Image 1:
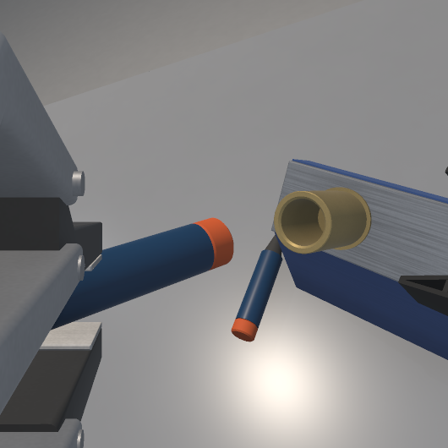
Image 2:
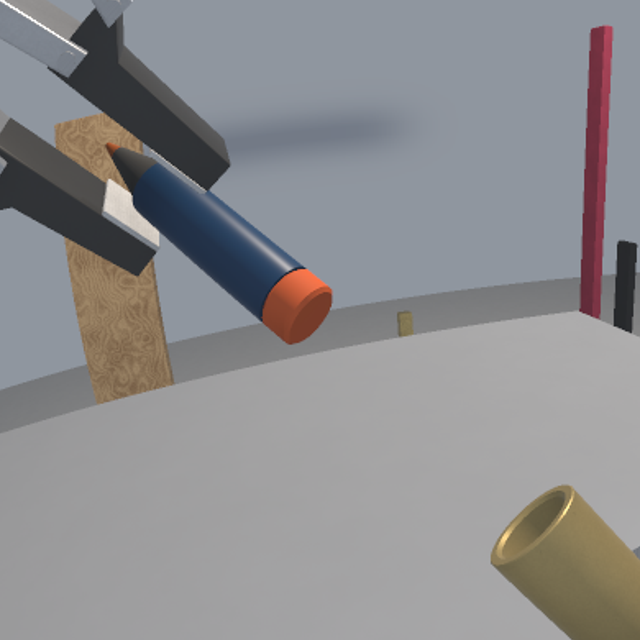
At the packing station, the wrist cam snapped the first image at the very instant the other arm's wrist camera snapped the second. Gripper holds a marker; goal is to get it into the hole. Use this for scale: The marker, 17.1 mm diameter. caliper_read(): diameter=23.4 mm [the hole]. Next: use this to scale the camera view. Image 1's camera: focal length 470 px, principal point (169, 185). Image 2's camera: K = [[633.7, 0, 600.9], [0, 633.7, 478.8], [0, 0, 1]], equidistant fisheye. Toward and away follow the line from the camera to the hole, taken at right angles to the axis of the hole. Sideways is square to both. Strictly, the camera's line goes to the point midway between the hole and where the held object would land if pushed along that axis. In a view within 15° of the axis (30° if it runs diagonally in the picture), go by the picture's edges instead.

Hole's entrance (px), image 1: (301, 222)
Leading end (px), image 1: (219, 240)
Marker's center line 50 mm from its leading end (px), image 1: (92, 283)
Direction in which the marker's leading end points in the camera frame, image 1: [0.81, -0.19, 0.55]
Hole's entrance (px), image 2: (530, 523)
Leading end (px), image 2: (311, 317)
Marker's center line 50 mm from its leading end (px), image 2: (190, 216)
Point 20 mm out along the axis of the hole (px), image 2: (480, 472)
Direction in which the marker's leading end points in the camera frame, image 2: [0.78, 0.62, 0.10]
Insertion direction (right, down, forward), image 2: [0.63, 0.70, 0.33]
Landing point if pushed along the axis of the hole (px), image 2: (525, 543)
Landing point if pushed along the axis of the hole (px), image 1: (320, 227)

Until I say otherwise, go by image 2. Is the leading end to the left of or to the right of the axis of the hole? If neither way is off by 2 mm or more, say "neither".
Left

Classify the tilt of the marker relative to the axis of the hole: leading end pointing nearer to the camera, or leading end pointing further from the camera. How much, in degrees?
Nearer, 14.8°

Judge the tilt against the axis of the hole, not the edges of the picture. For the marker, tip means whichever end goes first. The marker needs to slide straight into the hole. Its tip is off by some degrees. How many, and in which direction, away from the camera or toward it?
14.8 degrees, toward the camera.

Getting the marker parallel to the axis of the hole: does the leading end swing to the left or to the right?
Left

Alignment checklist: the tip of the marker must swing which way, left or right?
left

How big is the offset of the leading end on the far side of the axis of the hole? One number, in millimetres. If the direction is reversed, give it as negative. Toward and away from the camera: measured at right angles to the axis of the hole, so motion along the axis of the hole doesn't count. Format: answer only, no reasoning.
-9.4

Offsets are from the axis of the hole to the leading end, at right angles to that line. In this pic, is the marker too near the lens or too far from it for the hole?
Too near
